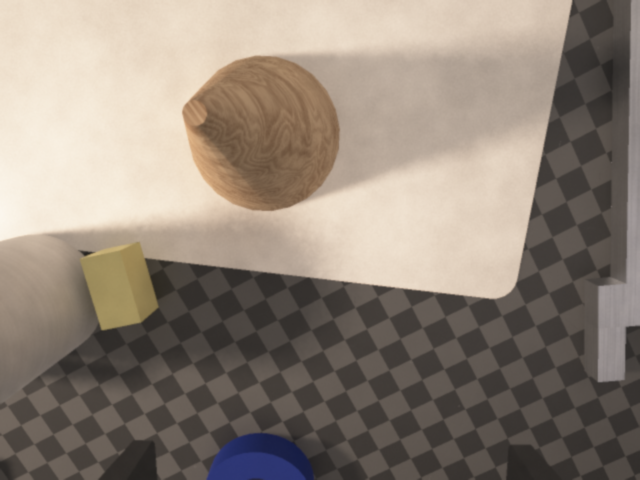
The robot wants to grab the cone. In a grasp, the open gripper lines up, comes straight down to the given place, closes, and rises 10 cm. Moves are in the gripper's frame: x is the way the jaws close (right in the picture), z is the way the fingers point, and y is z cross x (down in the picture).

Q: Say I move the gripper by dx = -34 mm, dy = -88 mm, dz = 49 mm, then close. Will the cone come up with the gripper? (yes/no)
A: yes

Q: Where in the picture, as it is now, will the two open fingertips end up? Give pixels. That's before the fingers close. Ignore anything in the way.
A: (89, 112) and (356, 111)

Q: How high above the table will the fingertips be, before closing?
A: 108 mm

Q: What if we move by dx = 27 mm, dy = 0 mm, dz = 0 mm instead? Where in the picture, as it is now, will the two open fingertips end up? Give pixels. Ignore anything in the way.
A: (266, 468) and (620, 472)
